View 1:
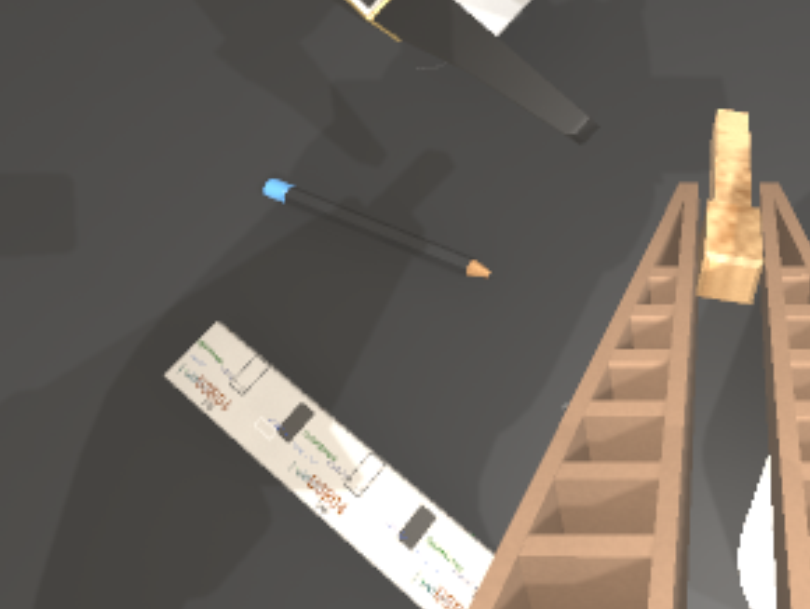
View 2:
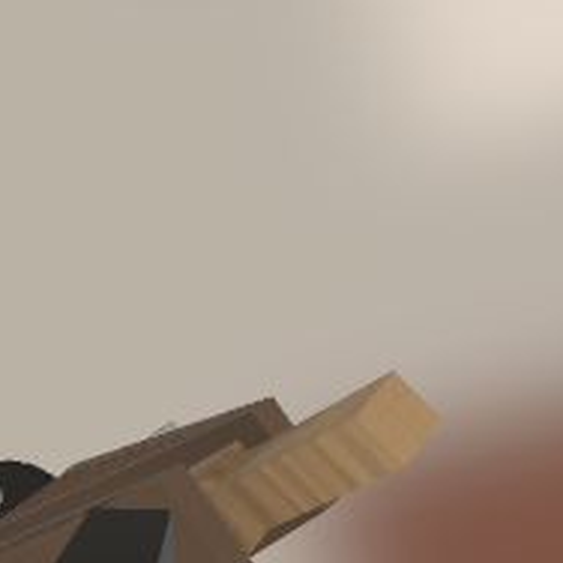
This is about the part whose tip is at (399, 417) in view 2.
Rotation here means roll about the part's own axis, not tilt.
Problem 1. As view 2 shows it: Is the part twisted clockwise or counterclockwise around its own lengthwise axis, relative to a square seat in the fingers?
Counterclockwise
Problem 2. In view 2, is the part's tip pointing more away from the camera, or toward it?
Toward
